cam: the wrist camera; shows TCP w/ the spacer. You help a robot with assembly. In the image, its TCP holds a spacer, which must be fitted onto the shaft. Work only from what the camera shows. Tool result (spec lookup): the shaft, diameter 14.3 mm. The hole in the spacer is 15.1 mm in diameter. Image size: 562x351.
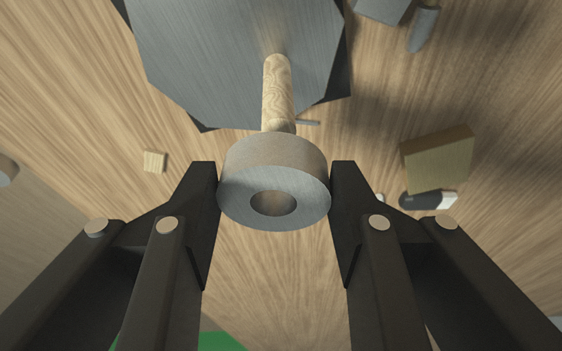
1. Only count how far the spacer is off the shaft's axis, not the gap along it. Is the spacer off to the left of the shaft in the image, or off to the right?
It's off to the left.
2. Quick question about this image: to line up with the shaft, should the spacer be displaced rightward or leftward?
It should be displaced rightward.
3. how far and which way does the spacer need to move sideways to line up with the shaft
1.5 mm right
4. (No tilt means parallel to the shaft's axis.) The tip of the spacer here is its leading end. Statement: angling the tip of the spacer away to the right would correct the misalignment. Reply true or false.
false
